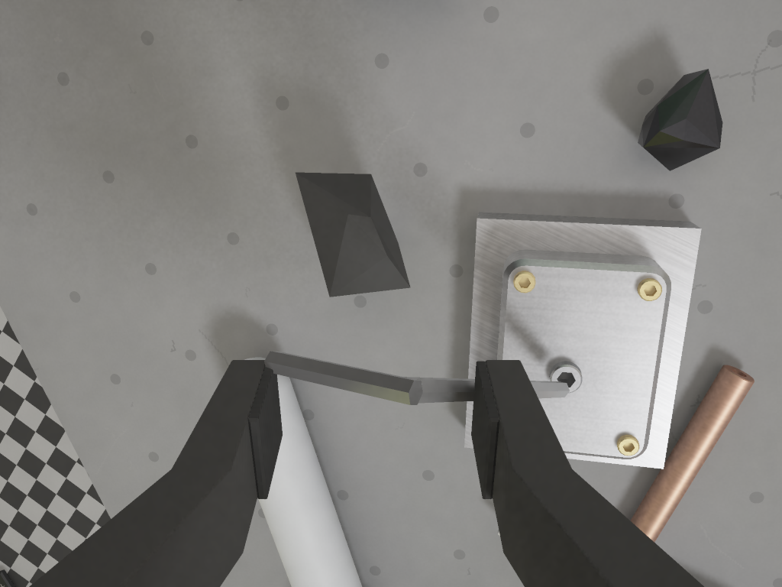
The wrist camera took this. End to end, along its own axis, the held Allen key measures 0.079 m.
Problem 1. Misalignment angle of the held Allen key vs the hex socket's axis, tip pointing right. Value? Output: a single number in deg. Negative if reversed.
17
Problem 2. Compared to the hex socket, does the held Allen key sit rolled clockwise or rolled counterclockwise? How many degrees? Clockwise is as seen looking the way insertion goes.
0°
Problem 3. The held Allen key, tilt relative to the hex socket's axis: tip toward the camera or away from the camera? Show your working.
Tip at (561, 389)
50 mm back along its center line: (478, 389)
If it were straight, that would be at (582, 509)
The difference has a component of 110.1 px toward the camera
At about 5.02 px/mm, that's 110.1 / 5.02 = 21.9 mm
Its back end leans asin(21.9 / 50) = 26° that way, so its tip points away from the camera
So: away
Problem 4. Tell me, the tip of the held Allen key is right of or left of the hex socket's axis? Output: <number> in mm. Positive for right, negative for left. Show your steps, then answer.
Tip at (561, 389), hex socket at (566, 379)
Gap along the axis ≈ 5.0 mm
Pushed straight in, it lands at (560, 381)
Its miss has a component of 6.0 px left
Scale that way ≈ 3.99 px/mm
Offset = 6.0 / 3.99 = 1.5 mm
So: -1.5
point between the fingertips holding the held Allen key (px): (376, 398)
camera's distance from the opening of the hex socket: 17.0 cm
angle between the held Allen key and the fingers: 46°
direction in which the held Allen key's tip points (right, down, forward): [0.53, 0.13, 0.84]
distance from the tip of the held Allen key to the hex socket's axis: 1.5 mm
